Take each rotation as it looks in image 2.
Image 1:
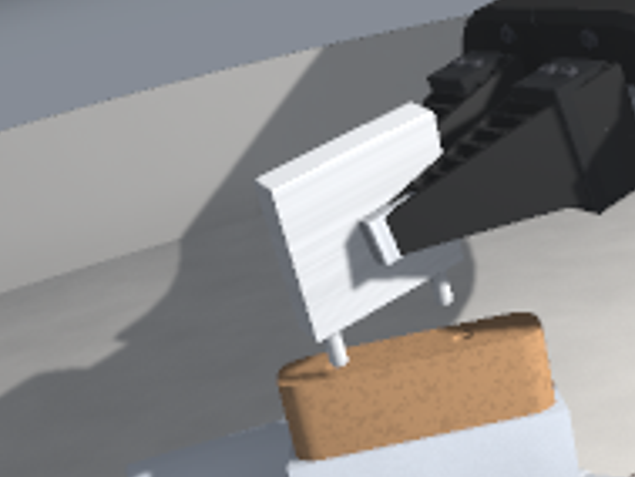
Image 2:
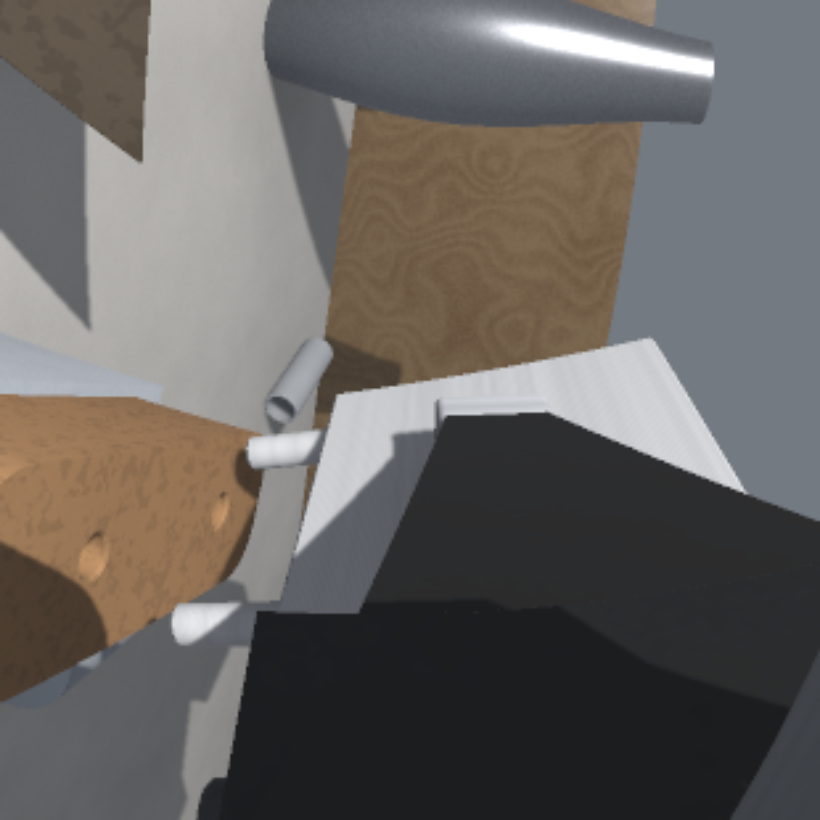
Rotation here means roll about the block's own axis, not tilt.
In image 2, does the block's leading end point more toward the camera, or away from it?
Away

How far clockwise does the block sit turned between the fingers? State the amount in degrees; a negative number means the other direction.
0.1
